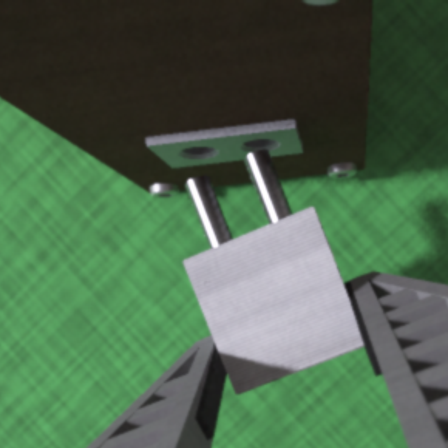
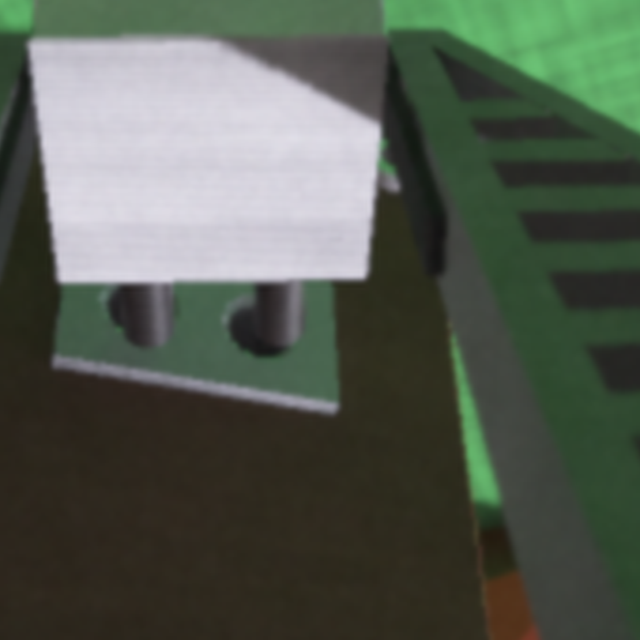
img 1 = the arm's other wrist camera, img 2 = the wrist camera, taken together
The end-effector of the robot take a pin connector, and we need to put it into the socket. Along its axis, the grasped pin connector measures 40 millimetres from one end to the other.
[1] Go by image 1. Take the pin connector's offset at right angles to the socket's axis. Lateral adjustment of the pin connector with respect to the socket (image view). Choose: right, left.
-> Right

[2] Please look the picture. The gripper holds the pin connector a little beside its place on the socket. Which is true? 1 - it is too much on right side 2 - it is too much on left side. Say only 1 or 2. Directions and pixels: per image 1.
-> 2

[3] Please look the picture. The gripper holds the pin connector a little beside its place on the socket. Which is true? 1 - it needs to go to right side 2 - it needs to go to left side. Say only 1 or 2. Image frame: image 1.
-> 1

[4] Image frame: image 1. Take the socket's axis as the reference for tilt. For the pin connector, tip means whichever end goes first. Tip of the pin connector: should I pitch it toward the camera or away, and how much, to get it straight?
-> Toward, 3°

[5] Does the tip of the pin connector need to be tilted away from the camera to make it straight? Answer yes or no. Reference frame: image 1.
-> no

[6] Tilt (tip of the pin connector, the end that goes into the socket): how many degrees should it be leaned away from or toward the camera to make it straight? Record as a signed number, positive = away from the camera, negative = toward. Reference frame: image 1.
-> -3°

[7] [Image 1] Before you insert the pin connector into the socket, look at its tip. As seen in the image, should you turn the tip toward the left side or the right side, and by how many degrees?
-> The right side, 16 degrees

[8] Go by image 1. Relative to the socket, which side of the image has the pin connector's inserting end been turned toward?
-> Left

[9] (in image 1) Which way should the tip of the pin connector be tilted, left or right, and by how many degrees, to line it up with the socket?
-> Right, 16 degrees

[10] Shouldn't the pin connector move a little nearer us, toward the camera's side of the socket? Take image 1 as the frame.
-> No
